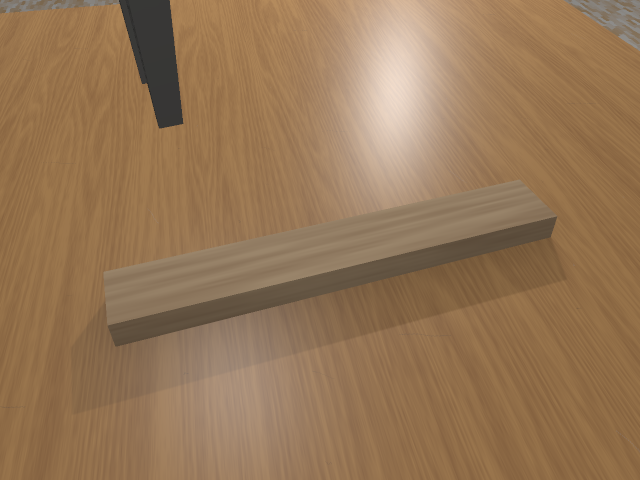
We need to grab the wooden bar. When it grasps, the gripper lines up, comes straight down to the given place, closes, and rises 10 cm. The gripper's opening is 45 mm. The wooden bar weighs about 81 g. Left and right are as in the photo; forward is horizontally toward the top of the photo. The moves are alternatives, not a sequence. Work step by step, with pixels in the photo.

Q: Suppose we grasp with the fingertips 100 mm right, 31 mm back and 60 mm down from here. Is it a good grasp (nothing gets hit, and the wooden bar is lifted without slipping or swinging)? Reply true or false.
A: Open fingertips: (344, 207) and (381, 259)
Their height above the table: 21 mm
Way in: clear.
Between the pads: nothing. They close 6 mm short of it.
Answer: false

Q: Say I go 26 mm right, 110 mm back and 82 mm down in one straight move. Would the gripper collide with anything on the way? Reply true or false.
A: Path of the gripper's tip: (161, 101) to (203, 387)
Height above the table: 81 mm to -1 mm
After 112 mm, a finger hits the wooden bar at (195, 289).
Answer: true

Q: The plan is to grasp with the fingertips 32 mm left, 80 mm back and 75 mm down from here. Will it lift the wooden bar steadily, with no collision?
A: Open fingertips: (83, 294) and (92, 362)
Their height above the table: 6 mm
Way in: clear.
Between the pads: nothing. They close 4 mm to the side of it.
Answer: No

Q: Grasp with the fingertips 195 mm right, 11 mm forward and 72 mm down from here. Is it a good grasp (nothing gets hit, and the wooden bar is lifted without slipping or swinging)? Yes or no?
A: Open fingertips: (498, 179) and (545, 222)
Their height above the table: 9 mm
Way in: a finger hits the wooden bar at (557, 216).
Answer: No

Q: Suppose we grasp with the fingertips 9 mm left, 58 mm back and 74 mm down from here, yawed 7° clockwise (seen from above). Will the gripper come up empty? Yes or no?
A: Open fingertips: (145, 261) and (149, 323)
Their height above the table: 7 mm
Way in: a finger hits the wooden bar at (134, 314).
Answer: Yes
